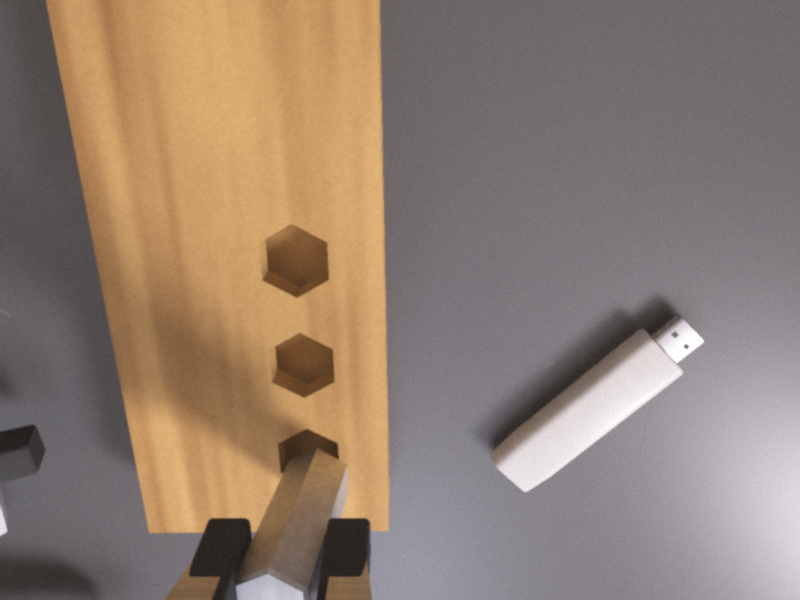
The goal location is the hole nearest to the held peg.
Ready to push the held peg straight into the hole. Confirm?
Not yet. Swing the held peg's rear end 7 degrees right, pivoting on its tip. Move the held peg 2.7 mm left and 2.8 mm closer to the camera. Then slide it straight in.
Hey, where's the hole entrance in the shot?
(309, 458)
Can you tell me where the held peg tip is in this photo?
(319, 474)
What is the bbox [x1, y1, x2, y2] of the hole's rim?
[278, 430, 339, 484]
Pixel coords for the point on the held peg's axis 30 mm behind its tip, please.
(273, 597)
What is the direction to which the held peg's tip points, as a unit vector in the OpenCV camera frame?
[0.12, -0.37, 0.92]
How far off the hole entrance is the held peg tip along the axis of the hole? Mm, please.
0.8 mm
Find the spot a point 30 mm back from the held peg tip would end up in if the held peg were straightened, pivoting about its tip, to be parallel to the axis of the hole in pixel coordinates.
(296, 598)
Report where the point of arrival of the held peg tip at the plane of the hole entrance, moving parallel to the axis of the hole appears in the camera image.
(320, 472)
